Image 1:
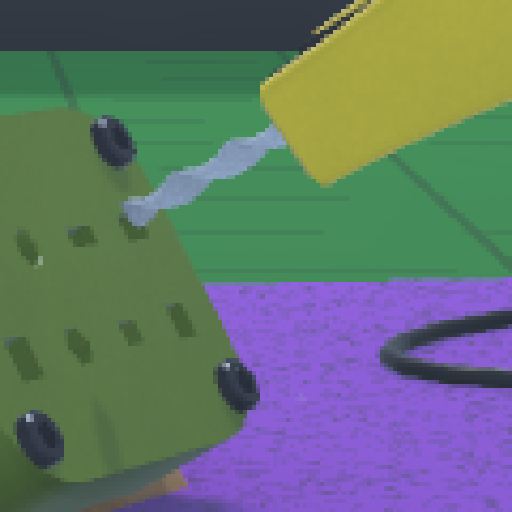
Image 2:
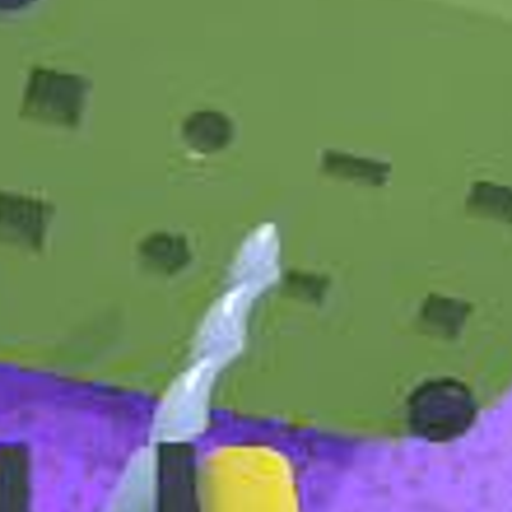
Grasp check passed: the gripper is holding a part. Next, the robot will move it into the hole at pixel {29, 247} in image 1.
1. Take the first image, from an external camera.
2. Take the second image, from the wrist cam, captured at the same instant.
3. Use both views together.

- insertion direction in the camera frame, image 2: [0.00, -0.70, 0.72]
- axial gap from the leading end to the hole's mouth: 10.4 mm
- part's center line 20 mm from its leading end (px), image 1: (248, 149)
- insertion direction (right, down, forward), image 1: [-0.75, 0.47, 0.47]
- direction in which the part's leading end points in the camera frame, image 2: [0.33, -0.65, 0.69]
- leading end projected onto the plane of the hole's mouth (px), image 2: (259, 167)
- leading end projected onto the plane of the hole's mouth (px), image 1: (58, 257)
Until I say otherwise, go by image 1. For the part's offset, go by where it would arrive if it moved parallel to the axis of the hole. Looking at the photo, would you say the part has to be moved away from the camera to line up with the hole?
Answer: No
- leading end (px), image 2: (268, 243)
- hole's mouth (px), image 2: (206, 134)
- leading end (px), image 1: (131, 213)
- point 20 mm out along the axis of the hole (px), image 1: (171, 161)
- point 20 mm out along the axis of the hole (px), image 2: (218, 285)
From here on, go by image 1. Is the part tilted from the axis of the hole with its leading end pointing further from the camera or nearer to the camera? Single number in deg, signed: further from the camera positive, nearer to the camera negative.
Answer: 19
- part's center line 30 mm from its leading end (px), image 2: (146, 488)
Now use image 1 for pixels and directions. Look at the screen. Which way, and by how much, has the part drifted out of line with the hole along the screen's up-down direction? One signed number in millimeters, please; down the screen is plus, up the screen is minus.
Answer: +2.6 mm
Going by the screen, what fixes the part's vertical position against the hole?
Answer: Bring it higher
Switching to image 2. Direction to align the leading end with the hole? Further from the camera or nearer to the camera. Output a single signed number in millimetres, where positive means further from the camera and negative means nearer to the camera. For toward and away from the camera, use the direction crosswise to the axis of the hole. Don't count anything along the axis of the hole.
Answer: -3.6
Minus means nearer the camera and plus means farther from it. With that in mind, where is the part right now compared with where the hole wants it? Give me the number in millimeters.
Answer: +3.6 mm
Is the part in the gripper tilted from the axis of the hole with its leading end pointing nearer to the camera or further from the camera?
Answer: further
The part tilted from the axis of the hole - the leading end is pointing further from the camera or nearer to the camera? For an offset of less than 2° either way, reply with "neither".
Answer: further
